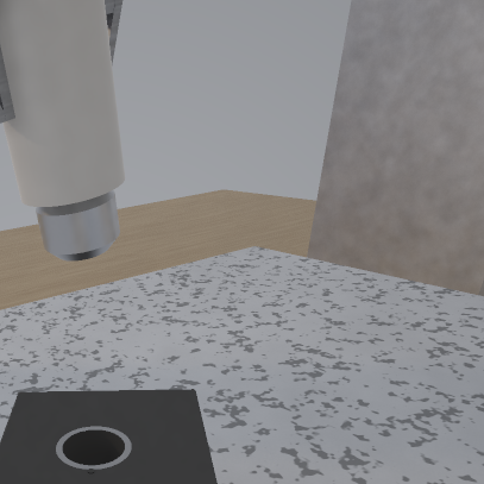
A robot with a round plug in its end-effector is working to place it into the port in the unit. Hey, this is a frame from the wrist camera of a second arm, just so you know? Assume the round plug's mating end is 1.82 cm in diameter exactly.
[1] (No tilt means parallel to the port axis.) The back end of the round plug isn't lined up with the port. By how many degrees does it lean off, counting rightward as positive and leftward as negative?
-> -7°
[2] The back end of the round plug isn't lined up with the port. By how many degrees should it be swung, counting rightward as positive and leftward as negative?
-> +7°
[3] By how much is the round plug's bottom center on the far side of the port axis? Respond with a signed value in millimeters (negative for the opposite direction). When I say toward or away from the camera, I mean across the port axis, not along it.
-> 0.2
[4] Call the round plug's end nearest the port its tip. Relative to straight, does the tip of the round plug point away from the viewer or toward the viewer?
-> away
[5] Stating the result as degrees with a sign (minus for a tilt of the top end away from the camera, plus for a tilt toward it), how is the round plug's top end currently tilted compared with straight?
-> +7°
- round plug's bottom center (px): (83, 249)
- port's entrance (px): (93, 446)
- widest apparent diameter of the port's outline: 63 px
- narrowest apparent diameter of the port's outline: 36 px
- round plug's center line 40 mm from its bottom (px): (46, 44)
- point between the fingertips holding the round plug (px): (51, 102)
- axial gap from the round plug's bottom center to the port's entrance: 56.8 mm
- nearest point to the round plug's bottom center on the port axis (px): (83, 250)
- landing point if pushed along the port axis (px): (93, 446)
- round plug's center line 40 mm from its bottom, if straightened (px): (72, 40)
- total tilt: 10°
